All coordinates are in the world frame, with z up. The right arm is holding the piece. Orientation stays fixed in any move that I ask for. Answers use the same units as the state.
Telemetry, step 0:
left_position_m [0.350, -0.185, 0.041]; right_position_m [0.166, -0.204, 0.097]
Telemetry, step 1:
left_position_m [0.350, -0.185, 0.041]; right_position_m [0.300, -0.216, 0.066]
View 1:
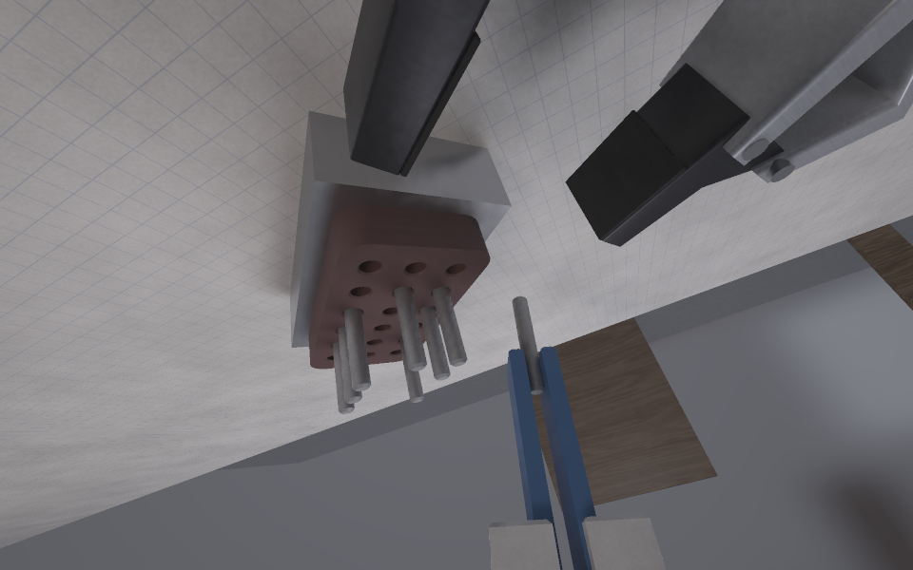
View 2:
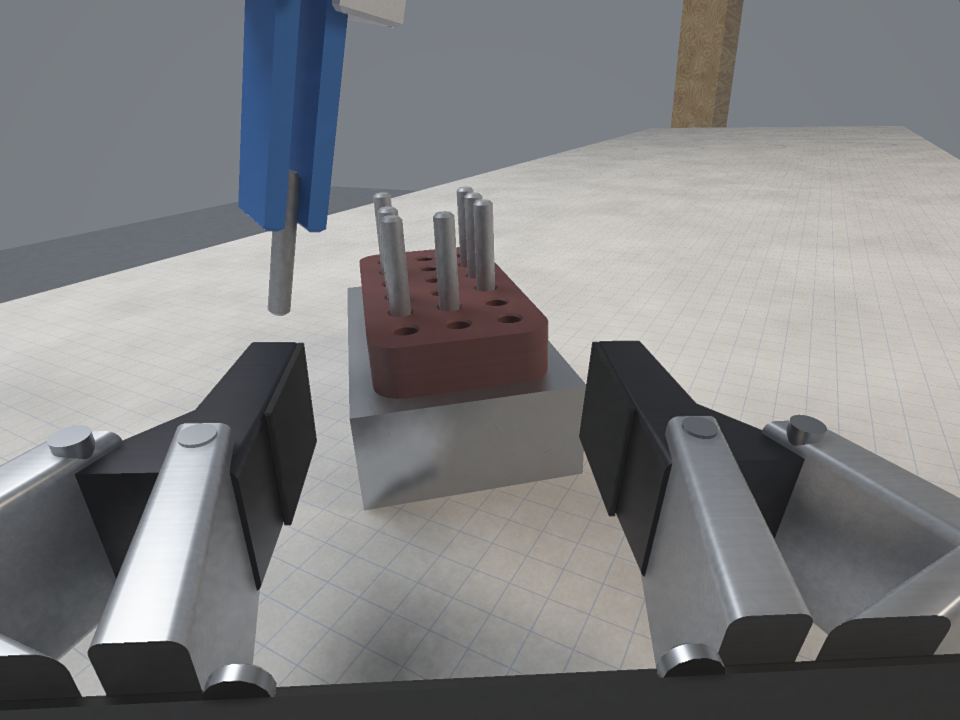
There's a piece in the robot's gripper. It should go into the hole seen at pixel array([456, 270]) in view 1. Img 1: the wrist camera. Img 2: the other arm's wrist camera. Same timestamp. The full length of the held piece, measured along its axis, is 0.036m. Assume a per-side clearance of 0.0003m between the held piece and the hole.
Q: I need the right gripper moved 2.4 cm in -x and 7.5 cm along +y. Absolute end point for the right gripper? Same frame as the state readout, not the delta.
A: [0.276, -0.141, 0.066]
